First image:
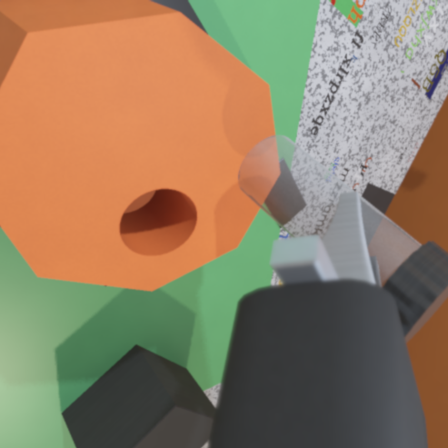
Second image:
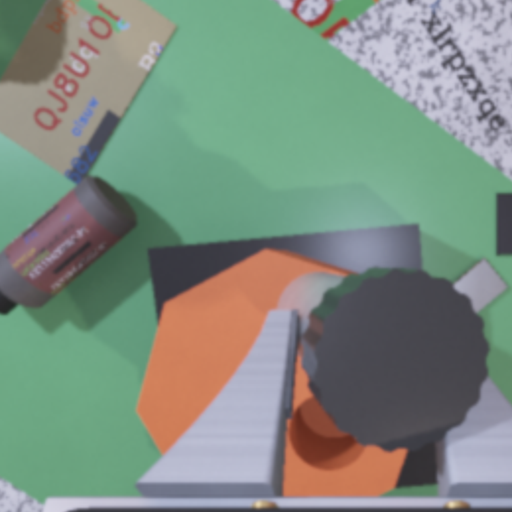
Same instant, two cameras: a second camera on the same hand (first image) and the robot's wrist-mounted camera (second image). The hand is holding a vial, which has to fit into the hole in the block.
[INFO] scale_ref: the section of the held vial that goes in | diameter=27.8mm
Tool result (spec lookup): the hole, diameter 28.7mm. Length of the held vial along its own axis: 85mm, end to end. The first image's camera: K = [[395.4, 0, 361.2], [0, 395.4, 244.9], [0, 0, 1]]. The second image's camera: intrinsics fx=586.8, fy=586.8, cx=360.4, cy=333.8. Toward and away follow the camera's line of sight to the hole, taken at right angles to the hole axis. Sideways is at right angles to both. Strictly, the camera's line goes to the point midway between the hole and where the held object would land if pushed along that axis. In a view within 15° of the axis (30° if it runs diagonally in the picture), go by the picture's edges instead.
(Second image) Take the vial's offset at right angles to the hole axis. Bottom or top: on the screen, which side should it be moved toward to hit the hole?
bottom

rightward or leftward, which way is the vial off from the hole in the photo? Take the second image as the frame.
leftward

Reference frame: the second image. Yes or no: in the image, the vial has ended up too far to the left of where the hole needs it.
Yes

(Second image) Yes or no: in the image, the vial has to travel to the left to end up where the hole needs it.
No

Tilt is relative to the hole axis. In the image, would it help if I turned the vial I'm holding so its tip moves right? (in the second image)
Yes

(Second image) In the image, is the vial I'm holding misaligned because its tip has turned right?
No

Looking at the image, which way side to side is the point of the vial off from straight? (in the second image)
Left
